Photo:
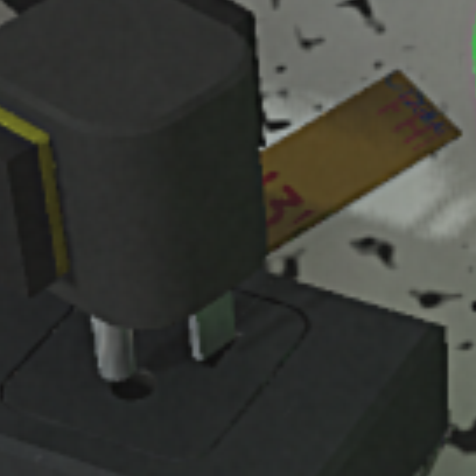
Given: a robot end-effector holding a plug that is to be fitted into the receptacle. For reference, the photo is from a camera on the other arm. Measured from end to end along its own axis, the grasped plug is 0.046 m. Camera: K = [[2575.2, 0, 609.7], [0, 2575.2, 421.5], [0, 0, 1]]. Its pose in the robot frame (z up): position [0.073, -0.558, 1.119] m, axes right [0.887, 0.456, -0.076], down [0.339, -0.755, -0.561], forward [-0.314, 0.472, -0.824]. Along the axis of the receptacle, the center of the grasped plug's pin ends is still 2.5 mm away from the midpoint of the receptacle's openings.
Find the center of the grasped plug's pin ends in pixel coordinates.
[151, 348]
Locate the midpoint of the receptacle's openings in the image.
[156, 357]
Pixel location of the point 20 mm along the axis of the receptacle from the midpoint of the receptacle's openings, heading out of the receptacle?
[141, 237]
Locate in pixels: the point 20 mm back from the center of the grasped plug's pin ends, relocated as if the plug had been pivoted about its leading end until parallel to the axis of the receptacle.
[136, 226]
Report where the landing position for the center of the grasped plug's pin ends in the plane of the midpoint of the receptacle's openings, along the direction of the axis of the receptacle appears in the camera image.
[153, 362]
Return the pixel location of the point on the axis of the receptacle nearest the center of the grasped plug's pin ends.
[155, 342]
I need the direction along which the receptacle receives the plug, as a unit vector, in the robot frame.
[0.02, -0.25, -0.97]
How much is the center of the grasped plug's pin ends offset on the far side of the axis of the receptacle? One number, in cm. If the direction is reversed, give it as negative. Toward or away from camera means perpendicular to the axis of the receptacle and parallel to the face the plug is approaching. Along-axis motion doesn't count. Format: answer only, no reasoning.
-0.10
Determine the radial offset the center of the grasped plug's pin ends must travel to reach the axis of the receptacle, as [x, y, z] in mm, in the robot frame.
[-0.2, 1.0, -0.3]
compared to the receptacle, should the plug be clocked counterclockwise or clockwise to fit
counterclockwise
